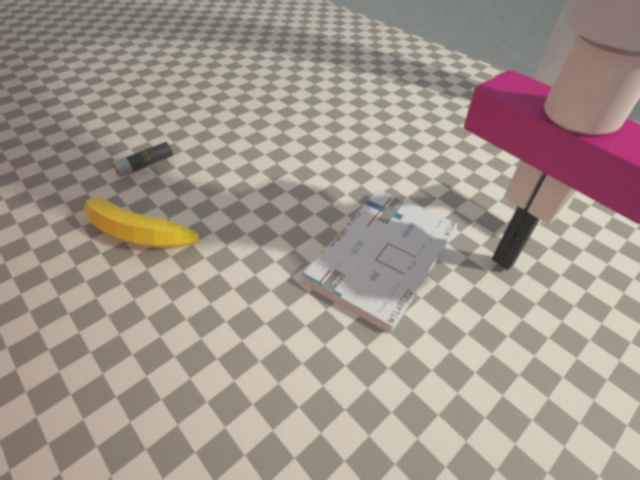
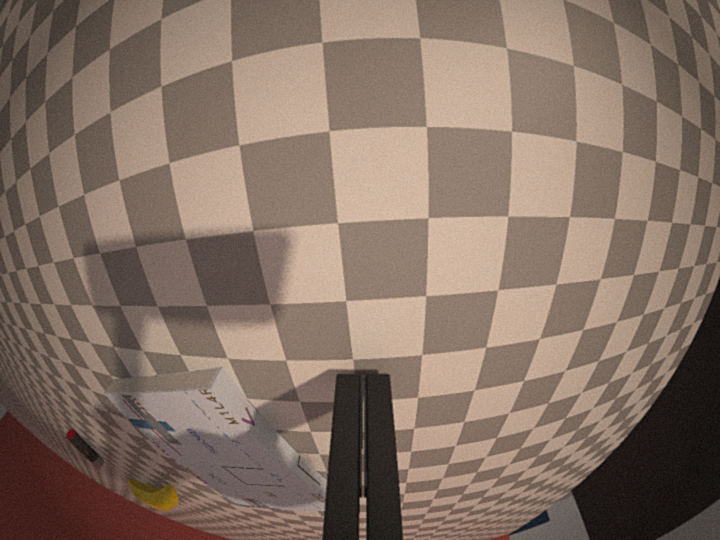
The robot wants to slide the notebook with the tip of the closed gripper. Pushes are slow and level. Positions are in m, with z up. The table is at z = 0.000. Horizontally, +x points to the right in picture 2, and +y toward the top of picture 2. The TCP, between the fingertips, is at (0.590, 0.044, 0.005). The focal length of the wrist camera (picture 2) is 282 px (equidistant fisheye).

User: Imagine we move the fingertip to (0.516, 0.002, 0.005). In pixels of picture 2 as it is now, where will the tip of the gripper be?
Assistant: (211, 425)

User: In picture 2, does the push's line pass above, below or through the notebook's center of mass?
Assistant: Above it

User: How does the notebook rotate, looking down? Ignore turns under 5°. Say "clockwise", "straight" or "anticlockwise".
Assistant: anticlockwise

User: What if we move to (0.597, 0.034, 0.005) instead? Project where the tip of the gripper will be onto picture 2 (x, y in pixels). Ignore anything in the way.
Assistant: (382, 400)

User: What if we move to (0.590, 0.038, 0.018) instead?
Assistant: (362, 425)

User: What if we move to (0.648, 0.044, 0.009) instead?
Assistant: (520, 382)
